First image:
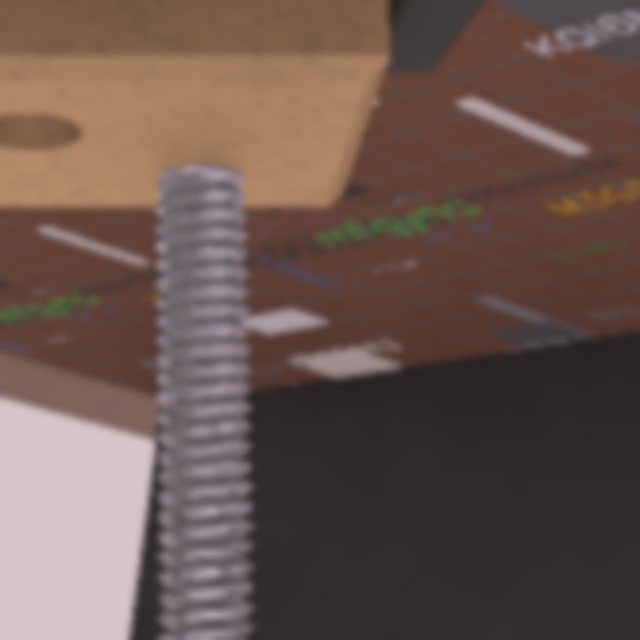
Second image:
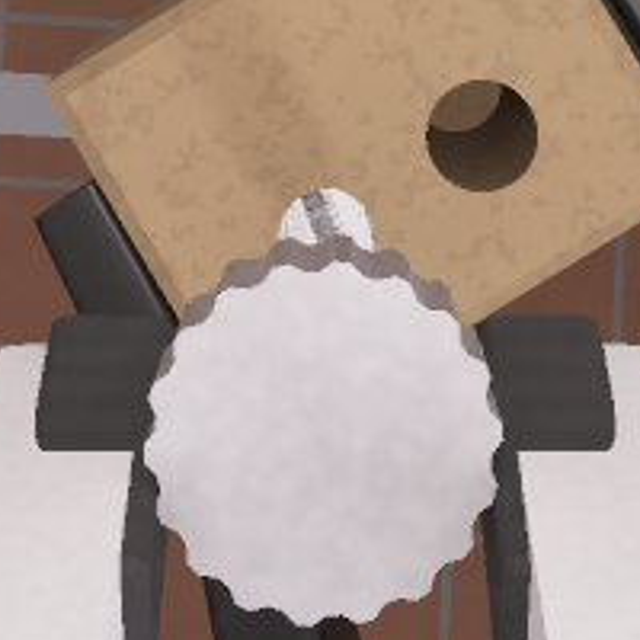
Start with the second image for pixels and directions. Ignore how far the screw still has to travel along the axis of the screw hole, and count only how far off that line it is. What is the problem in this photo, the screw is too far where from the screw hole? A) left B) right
A

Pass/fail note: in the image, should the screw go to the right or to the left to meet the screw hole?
To the right

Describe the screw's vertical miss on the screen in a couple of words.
Too far down

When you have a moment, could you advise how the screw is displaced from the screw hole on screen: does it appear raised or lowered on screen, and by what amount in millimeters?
Lowered, 5.6 mm
